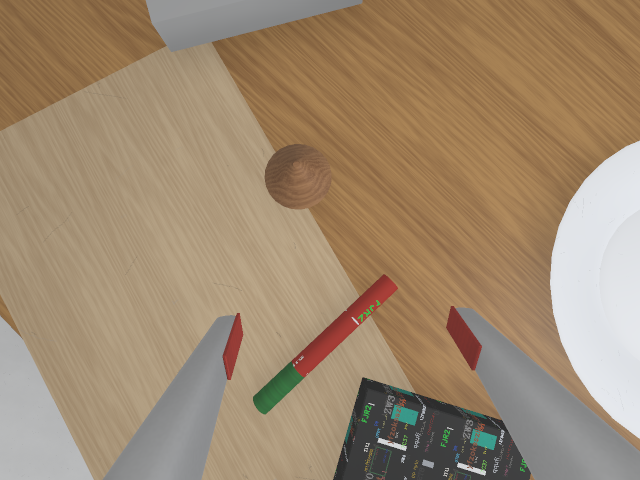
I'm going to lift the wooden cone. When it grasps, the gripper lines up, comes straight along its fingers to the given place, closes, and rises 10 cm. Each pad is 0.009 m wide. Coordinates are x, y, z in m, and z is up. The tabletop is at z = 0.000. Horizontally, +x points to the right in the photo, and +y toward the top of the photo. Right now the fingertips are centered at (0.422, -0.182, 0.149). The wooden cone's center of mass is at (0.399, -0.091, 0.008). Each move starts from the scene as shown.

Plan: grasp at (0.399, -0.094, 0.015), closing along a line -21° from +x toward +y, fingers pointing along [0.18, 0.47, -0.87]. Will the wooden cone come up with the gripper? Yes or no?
No

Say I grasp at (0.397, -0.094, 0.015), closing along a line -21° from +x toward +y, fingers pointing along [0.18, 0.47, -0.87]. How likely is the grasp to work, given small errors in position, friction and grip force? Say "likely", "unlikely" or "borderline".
unlikely

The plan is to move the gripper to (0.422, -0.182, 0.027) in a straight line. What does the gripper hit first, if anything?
Nothing
